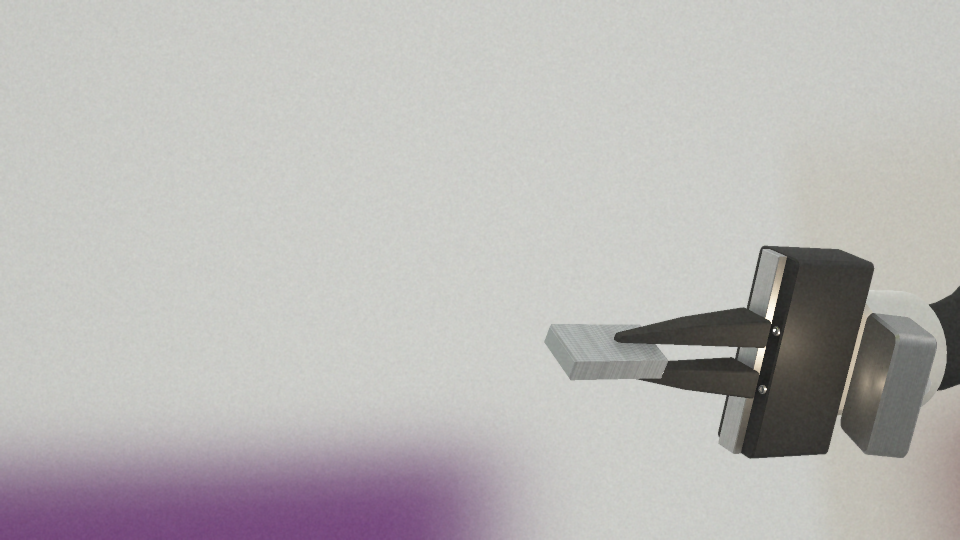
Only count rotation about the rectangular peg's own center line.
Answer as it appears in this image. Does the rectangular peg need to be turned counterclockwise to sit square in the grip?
Yes

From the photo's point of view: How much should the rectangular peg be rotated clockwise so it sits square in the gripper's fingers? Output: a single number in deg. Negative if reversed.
-16

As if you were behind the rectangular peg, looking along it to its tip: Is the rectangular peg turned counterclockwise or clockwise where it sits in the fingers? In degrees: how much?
Counterclockwise, 16°

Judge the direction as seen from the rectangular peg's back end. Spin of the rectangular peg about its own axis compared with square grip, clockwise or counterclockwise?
Counterclockwise
